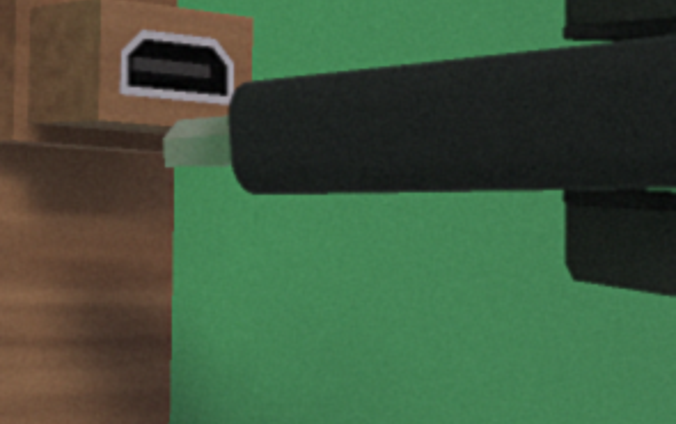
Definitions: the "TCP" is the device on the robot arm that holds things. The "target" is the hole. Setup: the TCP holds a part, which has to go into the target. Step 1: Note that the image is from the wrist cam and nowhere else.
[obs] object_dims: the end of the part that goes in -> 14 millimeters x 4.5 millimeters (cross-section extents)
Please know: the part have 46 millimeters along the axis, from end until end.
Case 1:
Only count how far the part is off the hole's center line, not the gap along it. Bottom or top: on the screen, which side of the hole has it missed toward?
bottom
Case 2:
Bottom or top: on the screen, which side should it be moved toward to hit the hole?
top
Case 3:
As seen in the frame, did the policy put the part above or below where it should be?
Below
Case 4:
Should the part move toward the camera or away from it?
away
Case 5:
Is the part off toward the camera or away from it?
toward
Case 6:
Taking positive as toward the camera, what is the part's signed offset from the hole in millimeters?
+6 mm
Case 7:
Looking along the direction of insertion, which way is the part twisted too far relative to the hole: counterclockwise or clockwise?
counterclockwise
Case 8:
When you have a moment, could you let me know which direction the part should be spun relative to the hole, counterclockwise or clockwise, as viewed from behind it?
Clockwise
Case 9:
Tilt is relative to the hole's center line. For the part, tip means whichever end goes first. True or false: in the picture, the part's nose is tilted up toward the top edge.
False
